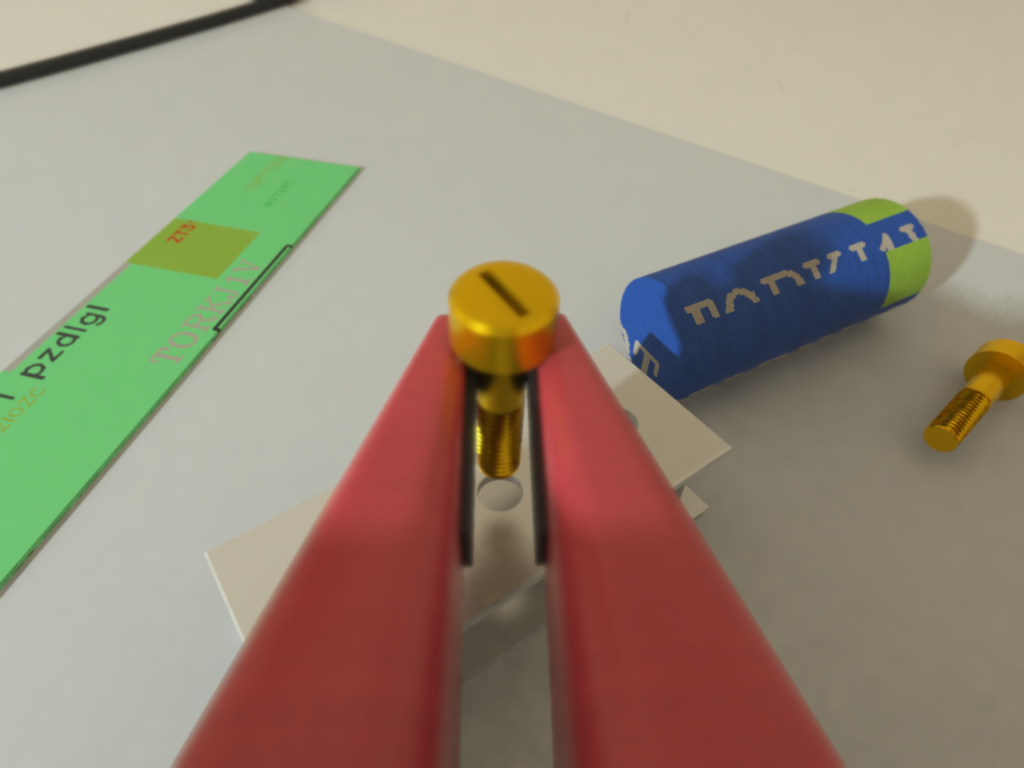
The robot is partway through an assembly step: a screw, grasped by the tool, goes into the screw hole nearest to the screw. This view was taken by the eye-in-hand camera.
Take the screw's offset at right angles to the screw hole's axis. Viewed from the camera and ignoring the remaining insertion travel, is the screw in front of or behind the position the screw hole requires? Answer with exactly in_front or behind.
in_front

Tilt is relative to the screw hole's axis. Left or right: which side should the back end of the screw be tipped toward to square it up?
Left

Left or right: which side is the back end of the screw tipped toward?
Right

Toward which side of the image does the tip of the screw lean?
Left

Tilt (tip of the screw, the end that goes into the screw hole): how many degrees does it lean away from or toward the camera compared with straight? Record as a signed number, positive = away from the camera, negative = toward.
3°

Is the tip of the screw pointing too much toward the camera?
No

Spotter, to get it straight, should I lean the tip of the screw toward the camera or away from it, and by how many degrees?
Toward the camera, 3°
